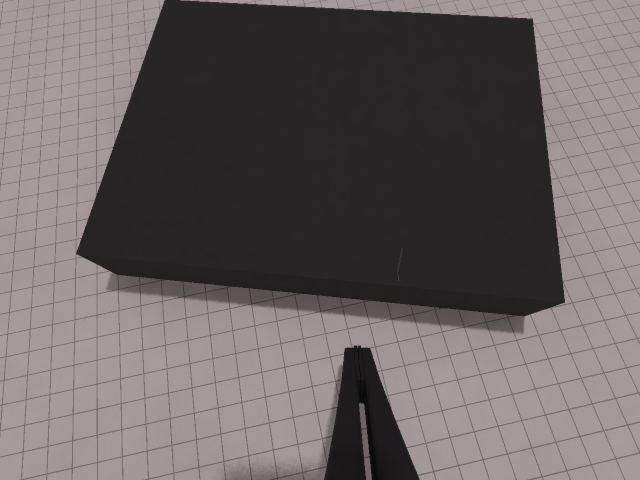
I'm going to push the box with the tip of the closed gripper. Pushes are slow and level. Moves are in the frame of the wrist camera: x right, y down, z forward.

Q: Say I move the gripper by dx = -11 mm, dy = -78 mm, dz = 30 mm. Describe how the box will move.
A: It slides along with almost no turn.

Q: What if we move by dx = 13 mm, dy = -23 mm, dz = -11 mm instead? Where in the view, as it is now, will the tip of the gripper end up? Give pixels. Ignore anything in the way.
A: [396, 304]

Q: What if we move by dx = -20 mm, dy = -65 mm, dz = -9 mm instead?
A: [305, 190]

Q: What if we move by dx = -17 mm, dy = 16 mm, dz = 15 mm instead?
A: [315, 382]

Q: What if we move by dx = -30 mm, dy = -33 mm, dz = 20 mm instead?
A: [286, 270]
